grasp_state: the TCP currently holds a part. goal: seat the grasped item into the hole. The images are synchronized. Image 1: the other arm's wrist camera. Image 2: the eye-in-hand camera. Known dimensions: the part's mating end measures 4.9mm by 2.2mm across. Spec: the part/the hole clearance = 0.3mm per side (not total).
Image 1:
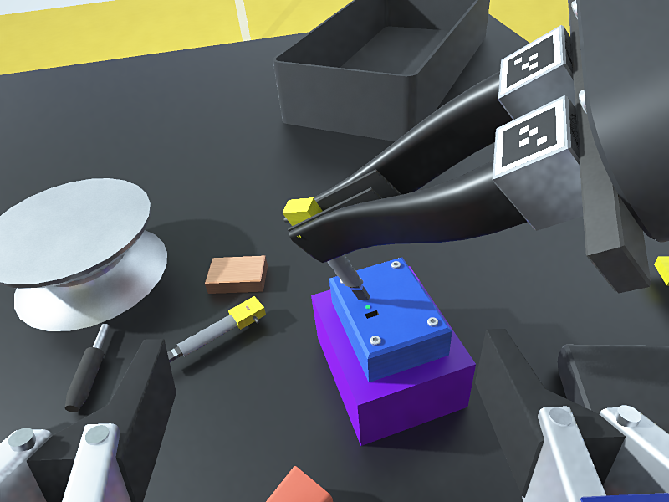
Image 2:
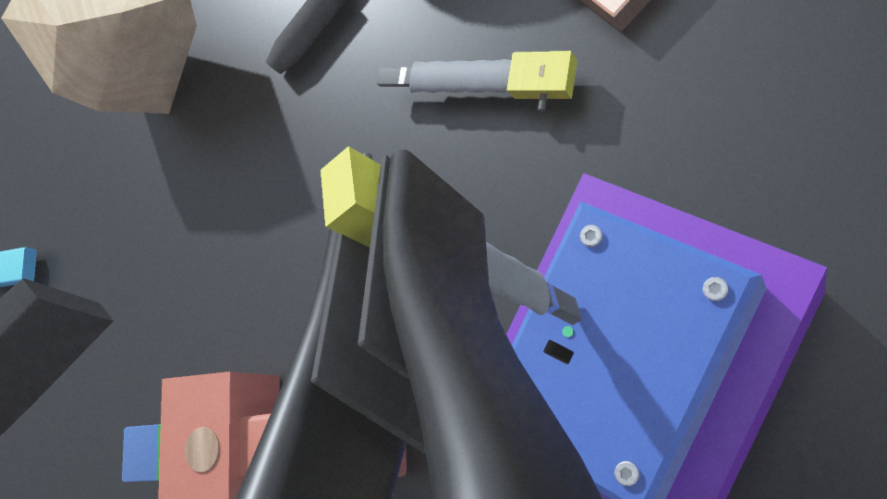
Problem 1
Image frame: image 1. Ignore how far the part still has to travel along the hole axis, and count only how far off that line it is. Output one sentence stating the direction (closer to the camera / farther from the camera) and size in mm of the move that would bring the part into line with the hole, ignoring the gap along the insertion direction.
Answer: Move it 7.5 mm closer to the camera.

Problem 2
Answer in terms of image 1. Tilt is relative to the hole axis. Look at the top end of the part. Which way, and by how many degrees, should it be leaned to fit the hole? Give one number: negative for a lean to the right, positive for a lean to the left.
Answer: -21.3°

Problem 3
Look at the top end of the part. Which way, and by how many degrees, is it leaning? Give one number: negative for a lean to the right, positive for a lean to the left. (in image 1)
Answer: +21.3°

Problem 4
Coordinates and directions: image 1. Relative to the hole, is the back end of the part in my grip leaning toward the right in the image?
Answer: No

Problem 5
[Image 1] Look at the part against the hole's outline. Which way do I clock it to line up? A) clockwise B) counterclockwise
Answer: B

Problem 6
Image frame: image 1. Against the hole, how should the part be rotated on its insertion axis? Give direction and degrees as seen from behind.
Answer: Anticlockwise 40.3°

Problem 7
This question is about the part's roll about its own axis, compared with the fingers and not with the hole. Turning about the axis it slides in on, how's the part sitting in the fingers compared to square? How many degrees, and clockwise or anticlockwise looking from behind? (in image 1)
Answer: 5.1 degrees clockwise

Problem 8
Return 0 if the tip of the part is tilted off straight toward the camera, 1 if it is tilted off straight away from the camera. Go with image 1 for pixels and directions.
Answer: 1

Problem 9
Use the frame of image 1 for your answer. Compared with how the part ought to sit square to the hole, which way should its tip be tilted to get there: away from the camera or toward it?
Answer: Toward it

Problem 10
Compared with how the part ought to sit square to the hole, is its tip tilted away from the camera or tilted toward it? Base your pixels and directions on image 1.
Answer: Away from the camera

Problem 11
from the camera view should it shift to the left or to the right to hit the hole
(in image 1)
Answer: to the right

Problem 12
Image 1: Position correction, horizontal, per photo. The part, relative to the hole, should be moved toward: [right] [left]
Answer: Right
